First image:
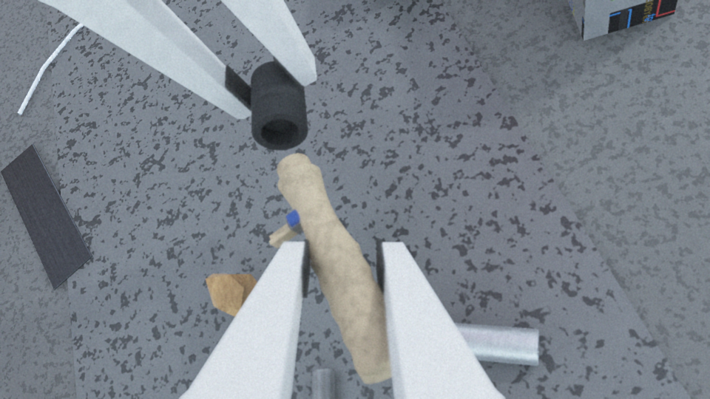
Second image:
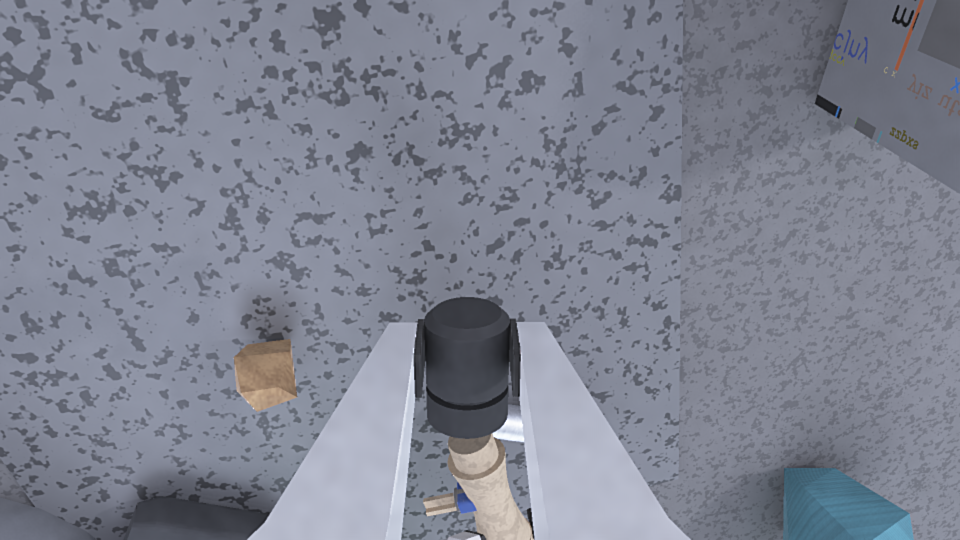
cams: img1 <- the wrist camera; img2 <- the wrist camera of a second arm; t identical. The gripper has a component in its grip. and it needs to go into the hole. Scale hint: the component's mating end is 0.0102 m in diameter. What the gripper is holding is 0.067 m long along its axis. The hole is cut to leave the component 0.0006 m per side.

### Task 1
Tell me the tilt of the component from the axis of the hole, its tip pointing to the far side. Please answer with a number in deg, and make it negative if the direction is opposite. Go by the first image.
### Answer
1
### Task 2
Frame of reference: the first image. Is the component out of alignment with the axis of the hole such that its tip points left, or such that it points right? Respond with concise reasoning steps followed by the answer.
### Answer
Tip at (292, 165)
50 mm back along its center line: (360, 309)
If it were straight, that would be at (303, 323)
The difference has a component of 57.2 px right
At about 4.09 px/mm, that's 57.2 / 4.09 = 14.0 mm
Its tail end leans asin(14.0 / 50) = 16° that way, so its tip points left
=> Left
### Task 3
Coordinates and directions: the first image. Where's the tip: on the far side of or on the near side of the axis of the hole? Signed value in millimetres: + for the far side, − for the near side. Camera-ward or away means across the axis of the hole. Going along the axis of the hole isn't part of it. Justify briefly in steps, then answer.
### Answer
The first image: tip at (292, 165), hole at (280, 132)
The second image: tip at (469, 437), hole at (467, 415)
Let g be the gap along the axis, d the offset away from the first image's camera, and s the offset to the right in the first image
s ≈ 3.2 mm
In the first image it looks 9.7 mm out along the axis: 0.73 g + 0.68 d - 0.01 s = 9.7
In the second image it looks 4.8 mm out along the axis: 0.82 g - 0.48 d - 0.31 s = 4.8
Solving: g = 9.5 mm, d = 4.1 mm
=> 4.1
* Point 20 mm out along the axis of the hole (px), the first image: (282, 185)
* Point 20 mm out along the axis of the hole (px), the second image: (467, 491)
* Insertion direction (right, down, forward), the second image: [0.00, -0.91, -0.41]
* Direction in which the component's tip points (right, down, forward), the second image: [-0.24, -0.82, -0.52]
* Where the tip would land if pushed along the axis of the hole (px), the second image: (469, 401)
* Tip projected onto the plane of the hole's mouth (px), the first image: (291, 141)
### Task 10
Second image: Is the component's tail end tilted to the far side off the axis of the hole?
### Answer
Yes
